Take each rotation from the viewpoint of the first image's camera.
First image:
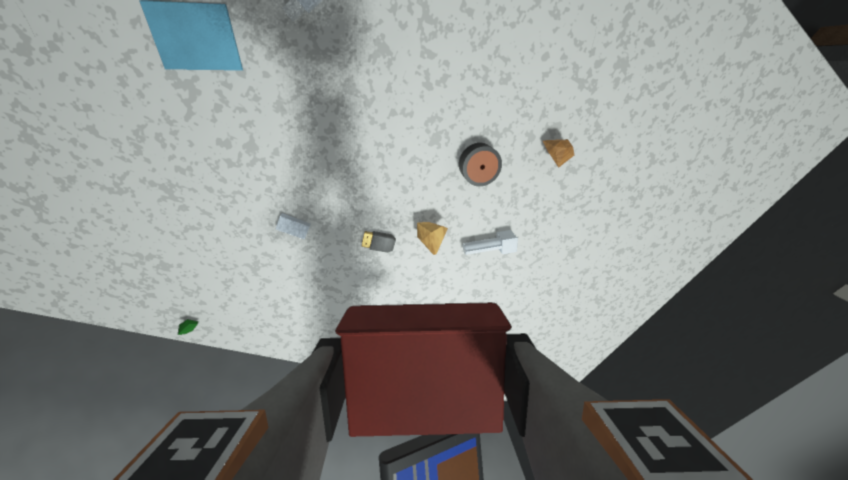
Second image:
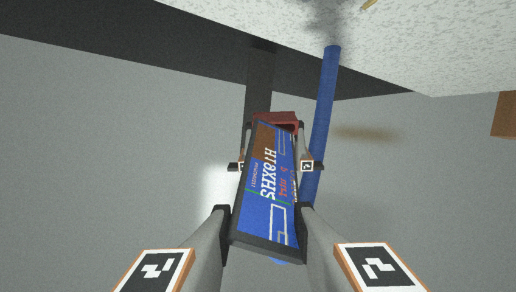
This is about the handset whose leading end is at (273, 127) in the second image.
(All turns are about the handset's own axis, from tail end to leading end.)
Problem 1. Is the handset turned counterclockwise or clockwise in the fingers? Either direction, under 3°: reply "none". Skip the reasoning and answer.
counterclockwise
